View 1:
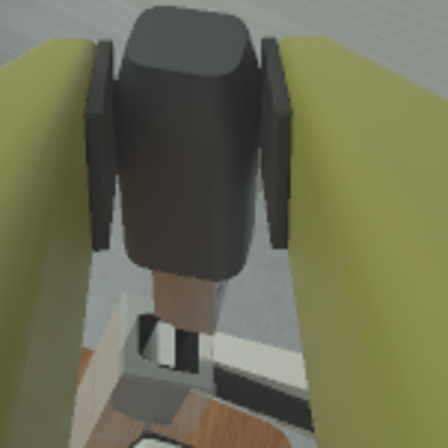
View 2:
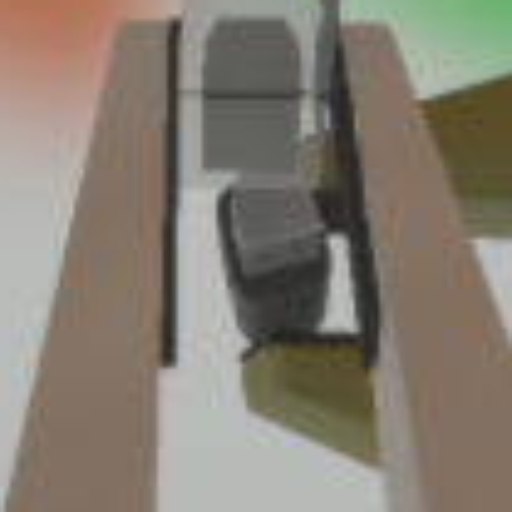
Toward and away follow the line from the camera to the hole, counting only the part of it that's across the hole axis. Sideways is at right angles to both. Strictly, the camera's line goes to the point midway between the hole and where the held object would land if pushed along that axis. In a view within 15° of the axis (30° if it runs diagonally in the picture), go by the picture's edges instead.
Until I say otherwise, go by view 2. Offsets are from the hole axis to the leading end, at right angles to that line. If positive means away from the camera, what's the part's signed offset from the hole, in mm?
+1.3 mm
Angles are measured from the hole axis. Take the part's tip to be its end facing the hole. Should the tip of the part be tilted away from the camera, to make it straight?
Yes
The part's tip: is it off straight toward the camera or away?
Toward, by 20°.
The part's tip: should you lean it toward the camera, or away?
away
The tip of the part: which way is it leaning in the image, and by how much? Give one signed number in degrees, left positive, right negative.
2°
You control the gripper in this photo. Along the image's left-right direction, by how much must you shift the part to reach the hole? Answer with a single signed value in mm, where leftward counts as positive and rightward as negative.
+2.9 mm
